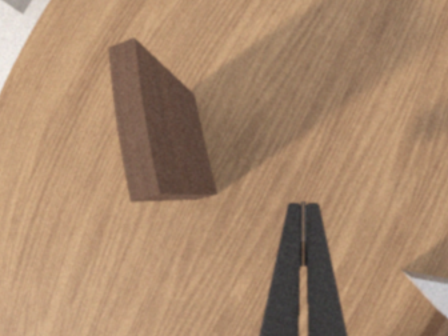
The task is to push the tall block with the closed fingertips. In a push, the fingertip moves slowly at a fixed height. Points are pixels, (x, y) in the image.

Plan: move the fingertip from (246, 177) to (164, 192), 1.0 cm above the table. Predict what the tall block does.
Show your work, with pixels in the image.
In the image, it goes mostly left.
The center of mass is at (169, 133). Projected to the push's height, it's at (190, 143).
The push's line passes below the center of mass.
Pushing left, below the center of mass, turns it clockwise.
Answer: It slides, and turns clockwise by about 50° (seen from above).
